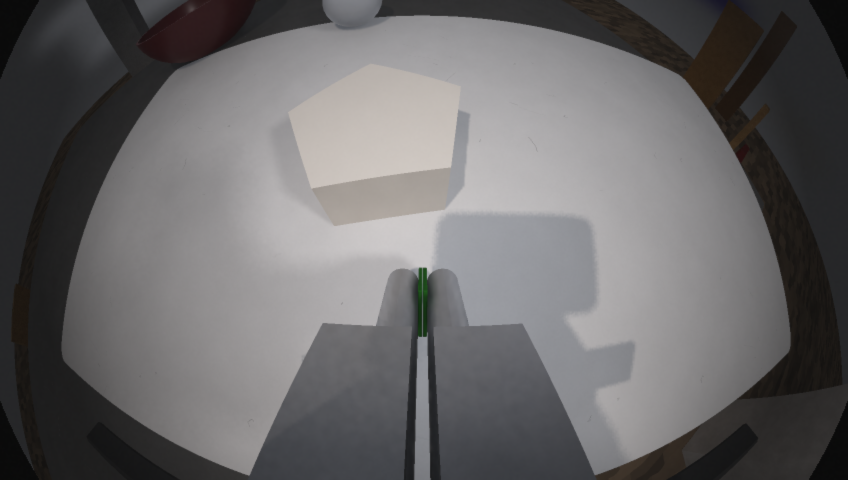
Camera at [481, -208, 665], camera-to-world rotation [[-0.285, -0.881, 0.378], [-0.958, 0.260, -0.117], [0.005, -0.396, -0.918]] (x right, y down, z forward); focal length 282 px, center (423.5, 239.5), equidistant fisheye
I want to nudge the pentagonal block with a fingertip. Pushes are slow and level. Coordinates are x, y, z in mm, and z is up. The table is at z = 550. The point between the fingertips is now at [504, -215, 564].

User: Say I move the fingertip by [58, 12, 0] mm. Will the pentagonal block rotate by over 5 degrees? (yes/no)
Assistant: yes
